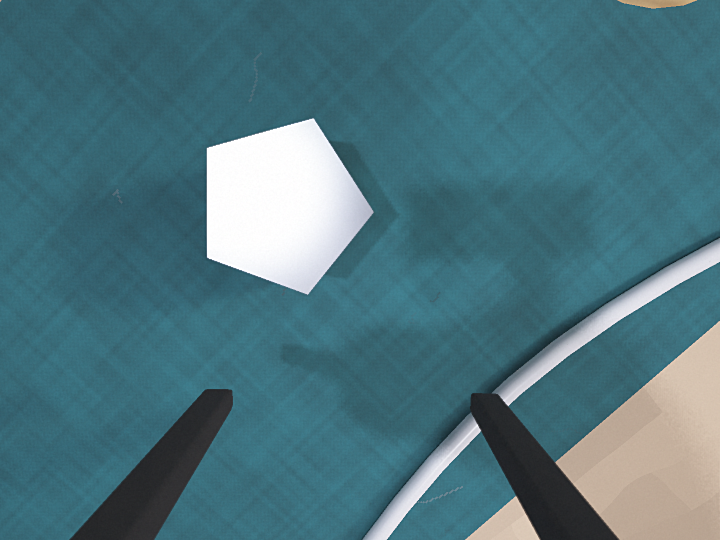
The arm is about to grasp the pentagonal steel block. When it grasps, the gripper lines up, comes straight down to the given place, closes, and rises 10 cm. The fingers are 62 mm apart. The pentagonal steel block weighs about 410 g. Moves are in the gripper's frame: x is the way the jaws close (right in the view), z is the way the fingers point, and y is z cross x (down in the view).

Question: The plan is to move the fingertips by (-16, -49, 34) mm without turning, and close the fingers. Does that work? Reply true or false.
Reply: true
